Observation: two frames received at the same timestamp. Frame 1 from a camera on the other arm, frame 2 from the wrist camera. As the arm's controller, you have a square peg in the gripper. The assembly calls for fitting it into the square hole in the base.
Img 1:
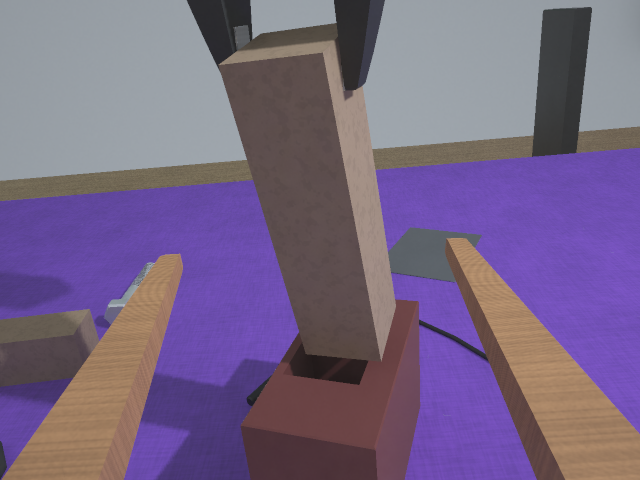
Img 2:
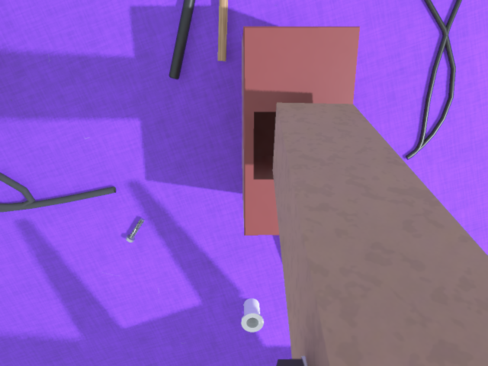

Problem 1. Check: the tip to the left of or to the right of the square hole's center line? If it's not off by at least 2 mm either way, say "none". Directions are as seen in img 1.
Right
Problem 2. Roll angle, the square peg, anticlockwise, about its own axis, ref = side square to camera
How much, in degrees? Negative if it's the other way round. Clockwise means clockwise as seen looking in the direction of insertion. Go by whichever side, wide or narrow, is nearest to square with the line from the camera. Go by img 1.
-23
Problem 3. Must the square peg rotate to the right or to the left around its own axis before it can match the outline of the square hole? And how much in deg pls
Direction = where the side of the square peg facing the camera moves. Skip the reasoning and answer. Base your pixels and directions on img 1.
1° right
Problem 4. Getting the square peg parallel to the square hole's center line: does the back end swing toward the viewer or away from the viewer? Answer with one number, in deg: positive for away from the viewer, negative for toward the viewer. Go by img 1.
11
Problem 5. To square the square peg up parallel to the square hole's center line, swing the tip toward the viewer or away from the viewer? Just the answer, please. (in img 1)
Toward
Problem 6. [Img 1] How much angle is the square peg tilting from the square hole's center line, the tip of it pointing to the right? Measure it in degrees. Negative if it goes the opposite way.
6
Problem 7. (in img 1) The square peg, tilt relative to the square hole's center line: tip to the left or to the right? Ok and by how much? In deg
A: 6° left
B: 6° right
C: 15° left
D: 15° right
B
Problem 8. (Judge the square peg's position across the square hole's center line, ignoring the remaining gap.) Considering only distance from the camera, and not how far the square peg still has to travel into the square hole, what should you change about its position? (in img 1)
Move it closer to the camera
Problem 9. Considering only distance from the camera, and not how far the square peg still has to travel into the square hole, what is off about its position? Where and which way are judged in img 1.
It is too far from the camera
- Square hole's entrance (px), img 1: [331, 355]
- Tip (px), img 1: [352, 329]
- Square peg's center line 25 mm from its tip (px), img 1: [343, 292]
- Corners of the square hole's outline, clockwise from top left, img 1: [308, 330], [377, 338], [359, 385], [282, 374]
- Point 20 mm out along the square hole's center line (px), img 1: [328, 322]
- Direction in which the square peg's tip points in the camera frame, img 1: [0.19, 0.81, 0.55]
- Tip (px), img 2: [310, 139]
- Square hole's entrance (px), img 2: [287, 146]
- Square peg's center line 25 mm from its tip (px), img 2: [318, 159]
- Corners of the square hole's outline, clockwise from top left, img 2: [253, 111], [324, 111], [319, 179], [253, 179]
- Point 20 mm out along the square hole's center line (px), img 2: [293, 153]
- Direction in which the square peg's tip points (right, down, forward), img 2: [0.03, -0.49, 0.87]
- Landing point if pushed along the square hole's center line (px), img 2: [306, 135]
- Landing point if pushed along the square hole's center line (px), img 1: [353, 350]
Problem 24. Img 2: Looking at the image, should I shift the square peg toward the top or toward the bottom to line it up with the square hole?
Shift it toward the bottom of the image.
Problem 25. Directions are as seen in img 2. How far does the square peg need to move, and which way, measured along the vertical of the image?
6.4 mm toward the bottom
